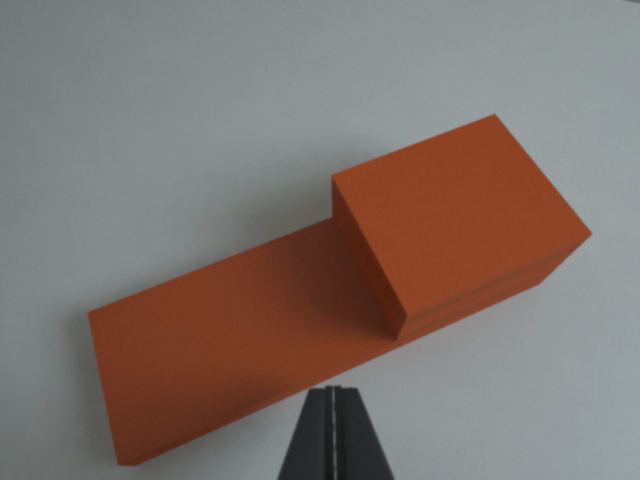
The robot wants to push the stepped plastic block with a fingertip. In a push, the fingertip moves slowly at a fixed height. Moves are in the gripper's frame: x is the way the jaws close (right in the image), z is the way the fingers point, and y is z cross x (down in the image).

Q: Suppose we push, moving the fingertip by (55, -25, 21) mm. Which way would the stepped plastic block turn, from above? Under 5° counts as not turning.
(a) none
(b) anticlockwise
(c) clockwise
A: a
